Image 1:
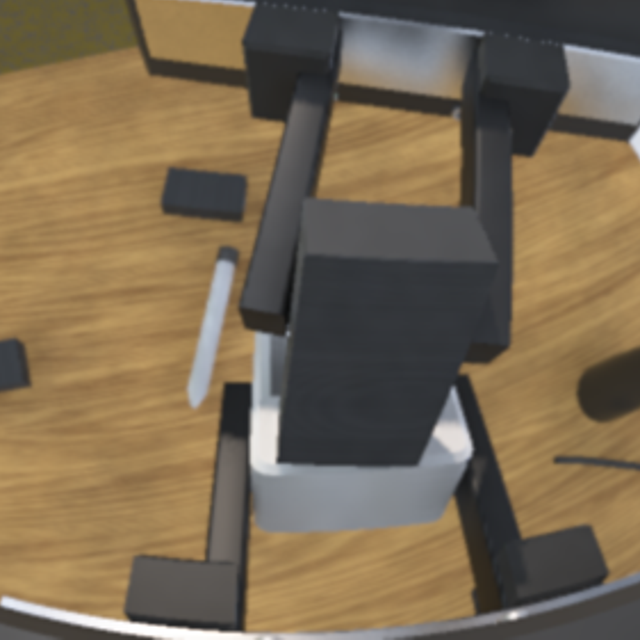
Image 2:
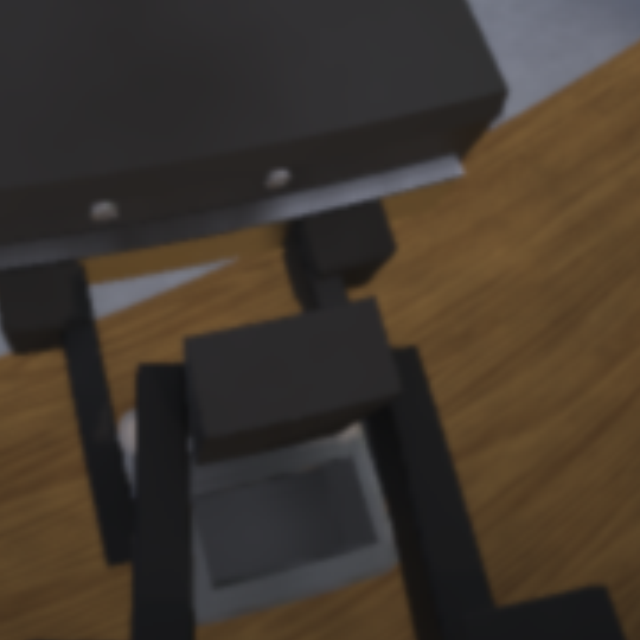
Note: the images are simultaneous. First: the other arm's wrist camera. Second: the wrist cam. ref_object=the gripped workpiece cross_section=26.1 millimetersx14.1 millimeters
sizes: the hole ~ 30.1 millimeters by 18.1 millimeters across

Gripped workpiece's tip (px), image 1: [346, 437]
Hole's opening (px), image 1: [339, 363]
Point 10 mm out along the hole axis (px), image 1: [342, 332]
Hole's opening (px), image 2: [285, 522]
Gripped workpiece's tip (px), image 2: [259, 415]
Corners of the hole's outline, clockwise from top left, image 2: [189, 496], [352, 453], [379, 543], [213, 590]
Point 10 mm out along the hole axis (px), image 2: [296, 520]
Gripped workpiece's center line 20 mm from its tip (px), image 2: [271, 399]
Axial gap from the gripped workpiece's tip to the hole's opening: 1.0 mm
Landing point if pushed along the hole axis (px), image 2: [258, 416]
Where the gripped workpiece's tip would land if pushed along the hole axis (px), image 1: [345, 440]
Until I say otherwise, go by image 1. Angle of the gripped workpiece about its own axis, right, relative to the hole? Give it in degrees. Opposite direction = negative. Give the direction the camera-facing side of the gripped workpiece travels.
-2
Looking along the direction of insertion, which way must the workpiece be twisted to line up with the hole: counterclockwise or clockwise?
counterclockwise
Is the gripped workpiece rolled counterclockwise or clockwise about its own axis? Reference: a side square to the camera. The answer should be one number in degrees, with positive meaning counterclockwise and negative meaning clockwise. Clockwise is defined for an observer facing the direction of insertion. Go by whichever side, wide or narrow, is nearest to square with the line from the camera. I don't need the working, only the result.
15
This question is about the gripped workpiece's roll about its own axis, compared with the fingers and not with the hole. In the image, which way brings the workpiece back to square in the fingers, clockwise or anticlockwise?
clockwise
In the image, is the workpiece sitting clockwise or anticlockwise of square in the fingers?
anticlockwise
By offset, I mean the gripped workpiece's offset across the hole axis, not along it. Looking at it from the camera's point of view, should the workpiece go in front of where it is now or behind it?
behind
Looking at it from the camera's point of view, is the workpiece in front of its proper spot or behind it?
front
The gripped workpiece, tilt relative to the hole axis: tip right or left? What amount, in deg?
4 degrees left
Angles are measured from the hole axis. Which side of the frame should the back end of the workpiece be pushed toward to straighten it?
Left
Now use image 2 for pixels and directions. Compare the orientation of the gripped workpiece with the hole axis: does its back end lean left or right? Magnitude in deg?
4 degrees left
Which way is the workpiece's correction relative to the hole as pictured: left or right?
Right
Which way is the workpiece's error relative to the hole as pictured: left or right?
Left
